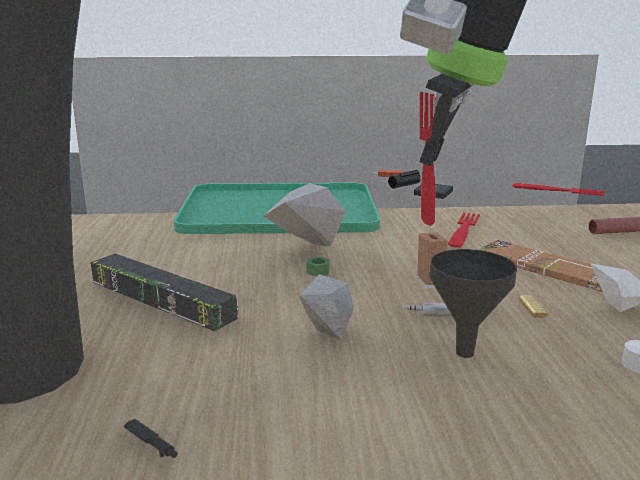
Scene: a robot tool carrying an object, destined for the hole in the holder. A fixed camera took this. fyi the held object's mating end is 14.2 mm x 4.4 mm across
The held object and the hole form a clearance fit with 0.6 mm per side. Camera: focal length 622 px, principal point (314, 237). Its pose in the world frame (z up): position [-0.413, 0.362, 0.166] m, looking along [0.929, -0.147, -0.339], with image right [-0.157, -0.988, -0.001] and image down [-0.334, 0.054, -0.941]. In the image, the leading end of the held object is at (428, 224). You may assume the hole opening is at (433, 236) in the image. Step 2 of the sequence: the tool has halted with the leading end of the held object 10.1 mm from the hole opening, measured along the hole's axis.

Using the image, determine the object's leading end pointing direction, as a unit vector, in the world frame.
[0.09, -0.09, -0.99]

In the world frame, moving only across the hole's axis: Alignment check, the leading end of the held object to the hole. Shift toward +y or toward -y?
-y

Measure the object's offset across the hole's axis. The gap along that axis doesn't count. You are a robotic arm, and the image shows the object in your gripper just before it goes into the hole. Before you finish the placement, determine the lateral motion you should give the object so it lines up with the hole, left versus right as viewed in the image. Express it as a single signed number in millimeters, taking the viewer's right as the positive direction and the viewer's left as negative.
+4.6 mm

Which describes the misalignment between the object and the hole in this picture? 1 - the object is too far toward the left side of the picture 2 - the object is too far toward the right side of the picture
1

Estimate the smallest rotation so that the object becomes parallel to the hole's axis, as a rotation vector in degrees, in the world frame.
[5, 9, 0]

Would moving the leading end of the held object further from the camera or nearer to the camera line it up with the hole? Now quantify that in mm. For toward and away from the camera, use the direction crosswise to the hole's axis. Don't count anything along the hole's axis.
Unclear from this view: probably between 7.0 mm nearer and 7.0 mm further. I'd look again from closer, or from another side.

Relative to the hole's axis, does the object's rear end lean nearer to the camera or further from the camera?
nearer

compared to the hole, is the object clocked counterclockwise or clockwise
counterclockwise

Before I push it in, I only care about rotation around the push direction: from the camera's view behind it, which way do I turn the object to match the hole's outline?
Clockwise

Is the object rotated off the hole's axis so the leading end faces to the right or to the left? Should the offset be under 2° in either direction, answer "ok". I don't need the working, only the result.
ok

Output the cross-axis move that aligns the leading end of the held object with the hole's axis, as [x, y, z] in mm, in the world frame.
[-4.0, -3.5, 0.3]

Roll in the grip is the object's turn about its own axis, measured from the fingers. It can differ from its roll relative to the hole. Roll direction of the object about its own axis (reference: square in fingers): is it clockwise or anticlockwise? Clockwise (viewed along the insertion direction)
clockwise

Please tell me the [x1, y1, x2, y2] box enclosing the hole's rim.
[427, 234, 438, 239]

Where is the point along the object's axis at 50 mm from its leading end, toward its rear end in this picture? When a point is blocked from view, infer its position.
(428, 167)

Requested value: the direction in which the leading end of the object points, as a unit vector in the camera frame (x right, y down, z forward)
[0.07, 0.90, 0.43]

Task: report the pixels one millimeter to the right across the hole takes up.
1.2

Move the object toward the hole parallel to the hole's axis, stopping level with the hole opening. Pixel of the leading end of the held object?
(427, 235)

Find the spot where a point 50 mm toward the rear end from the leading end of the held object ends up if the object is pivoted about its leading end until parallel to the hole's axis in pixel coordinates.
(430, 165)
